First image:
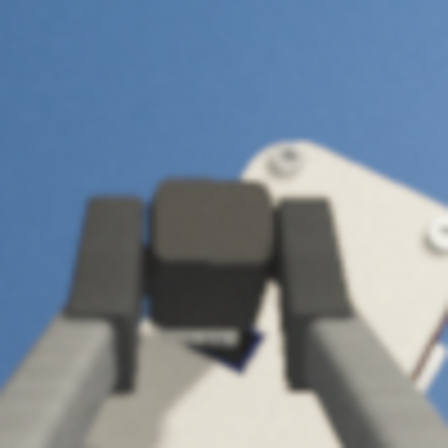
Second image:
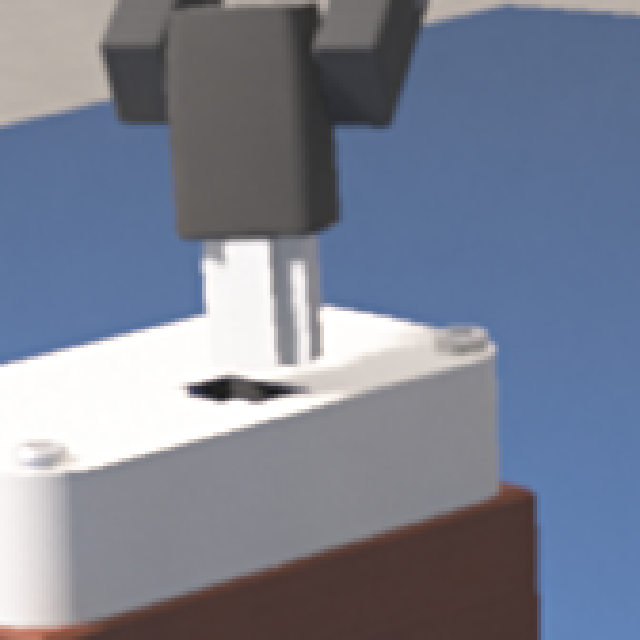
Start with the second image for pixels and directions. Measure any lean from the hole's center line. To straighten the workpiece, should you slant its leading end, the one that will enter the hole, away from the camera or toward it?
away

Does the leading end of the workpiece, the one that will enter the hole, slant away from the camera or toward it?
toward

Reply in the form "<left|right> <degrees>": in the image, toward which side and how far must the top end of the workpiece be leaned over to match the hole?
right 2

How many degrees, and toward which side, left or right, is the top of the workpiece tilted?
2 degrees, left

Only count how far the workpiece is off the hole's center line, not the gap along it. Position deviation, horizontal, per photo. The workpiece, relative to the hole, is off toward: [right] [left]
Right

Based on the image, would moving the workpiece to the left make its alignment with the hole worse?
No

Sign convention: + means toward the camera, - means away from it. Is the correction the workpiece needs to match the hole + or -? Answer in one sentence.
The correction is -.

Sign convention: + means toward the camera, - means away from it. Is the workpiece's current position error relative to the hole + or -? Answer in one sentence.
The error is +.

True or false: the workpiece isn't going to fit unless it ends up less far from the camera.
False
